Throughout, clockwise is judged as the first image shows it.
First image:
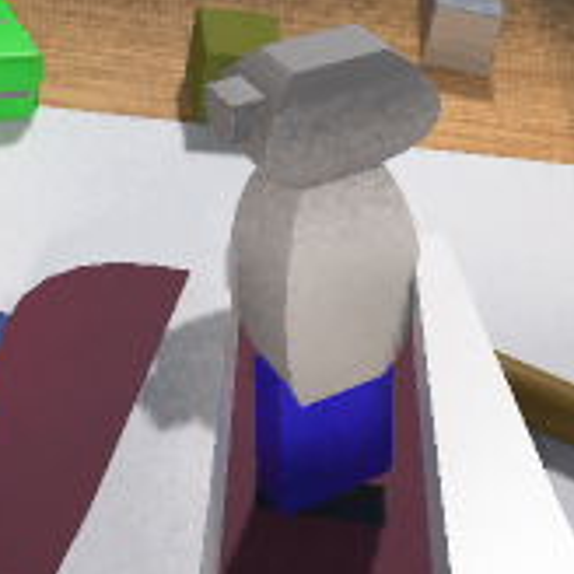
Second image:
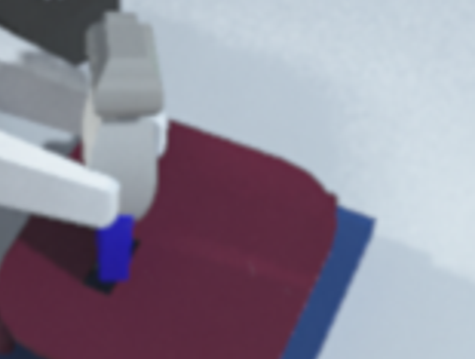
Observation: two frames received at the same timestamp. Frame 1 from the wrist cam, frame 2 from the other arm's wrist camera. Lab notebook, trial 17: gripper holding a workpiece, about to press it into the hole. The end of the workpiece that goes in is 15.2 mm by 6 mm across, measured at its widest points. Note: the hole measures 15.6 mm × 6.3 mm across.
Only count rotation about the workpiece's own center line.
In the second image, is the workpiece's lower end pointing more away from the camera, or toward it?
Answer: Away

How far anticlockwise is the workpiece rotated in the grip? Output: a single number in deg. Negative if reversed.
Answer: +30.2
